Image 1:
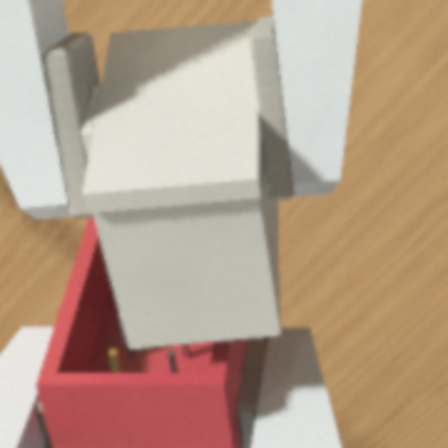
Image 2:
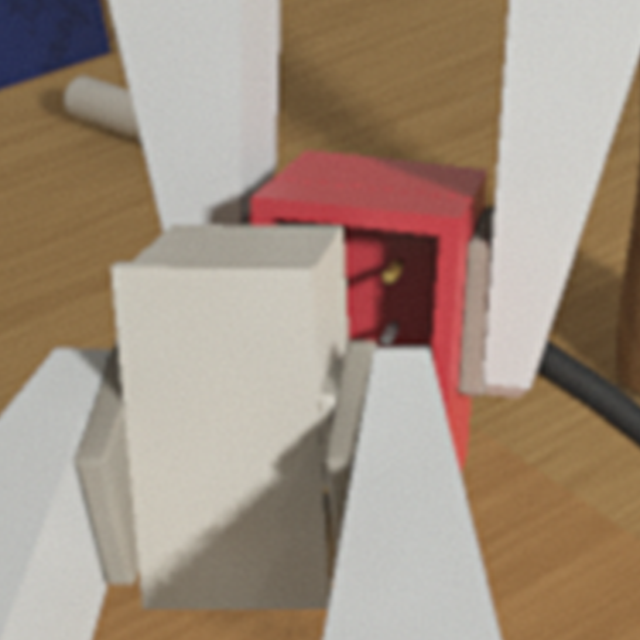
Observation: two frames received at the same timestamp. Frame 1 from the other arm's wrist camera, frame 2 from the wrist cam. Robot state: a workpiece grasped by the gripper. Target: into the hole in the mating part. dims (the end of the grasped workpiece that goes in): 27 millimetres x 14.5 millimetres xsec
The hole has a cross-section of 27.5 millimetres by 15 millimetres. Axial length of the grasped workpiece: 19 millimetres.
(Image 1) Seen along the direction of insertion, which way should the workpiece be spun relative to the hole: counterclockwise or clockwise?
It should be spun clockwise.
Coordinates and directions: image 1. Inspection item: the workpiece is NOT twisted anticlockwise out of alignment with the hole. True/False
False
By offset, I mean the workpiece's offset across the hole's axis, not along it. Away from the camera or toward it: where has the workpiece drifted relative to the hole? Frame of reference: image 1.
Toward it
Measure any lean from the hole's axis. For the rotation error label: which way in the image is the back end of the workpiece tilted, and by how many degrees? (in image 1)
Left, 2.3°
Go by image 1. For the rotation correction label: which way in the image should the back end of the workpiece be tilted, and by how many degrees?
Right, 2.3°
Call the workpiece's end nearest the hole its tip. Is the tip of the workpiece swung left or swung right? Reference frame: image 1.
It's swung right.
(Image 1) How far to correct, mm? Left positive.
6.2 mm
